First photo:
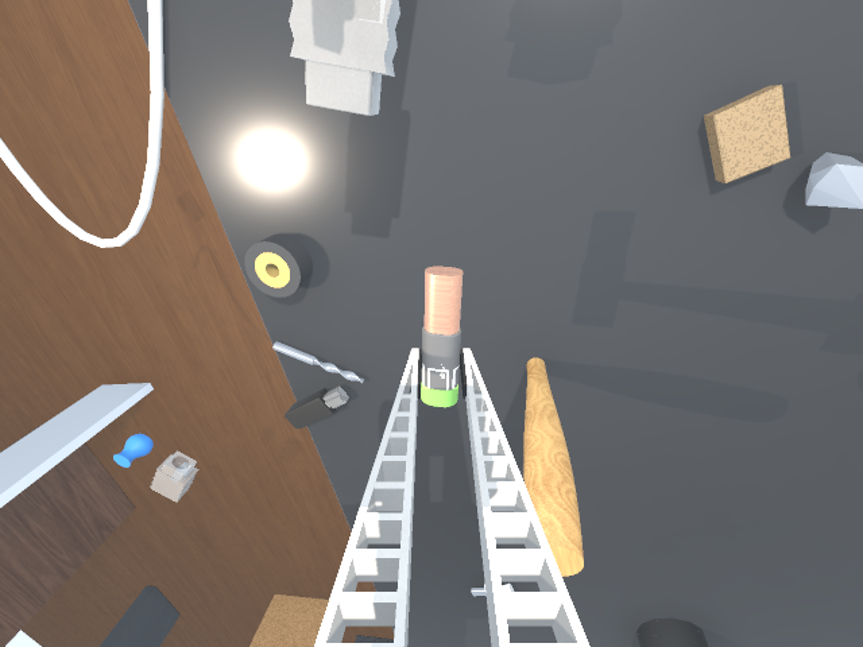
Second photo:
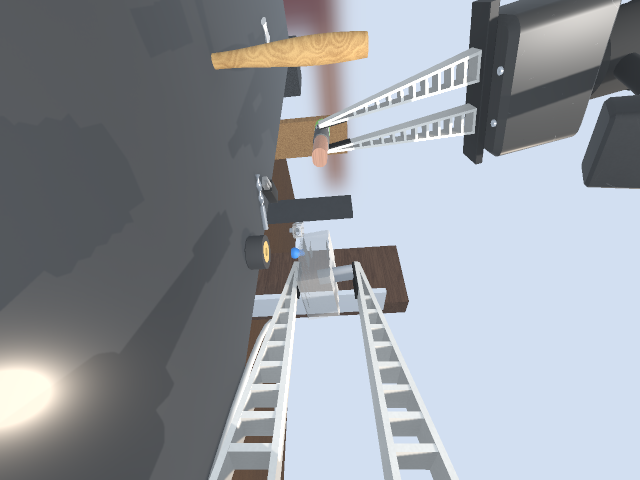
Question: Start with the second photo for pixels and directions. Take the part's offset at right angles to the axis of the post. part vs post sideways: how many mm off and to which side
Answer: 4.5 mm, right
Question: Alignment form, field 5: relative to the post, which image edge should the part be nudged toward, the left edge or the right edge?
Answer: Left edge
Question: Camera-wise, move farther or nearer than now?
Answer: Nearer
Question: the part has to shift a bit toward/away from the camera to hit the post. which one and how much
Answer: toward, 34.6 mm
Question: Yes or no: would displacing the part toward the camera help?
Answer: Yes
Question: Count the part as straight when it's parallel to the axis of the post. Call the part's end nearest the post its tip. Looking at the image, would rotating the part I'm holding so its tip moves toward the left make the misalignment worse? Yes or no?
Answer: Yes
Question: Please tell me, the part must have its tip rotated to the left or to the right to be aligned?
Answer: To the right.
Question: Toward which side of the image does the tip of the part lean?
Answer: Left
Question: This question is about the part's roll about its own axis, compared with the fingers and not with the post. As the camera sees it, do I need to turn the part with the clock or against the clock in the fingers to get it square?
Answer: with
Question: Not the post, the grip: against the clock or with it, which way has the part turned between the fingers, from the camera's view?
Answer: against
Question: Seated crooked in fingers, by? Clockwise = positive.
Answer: -12°
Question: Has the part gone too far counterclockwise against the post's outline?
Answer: Yes
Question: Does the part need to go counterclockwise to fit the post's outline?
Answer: No
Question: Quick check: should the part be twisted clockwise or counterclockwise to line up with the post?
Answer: clockwise
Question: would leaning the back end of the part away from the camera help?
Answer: yes
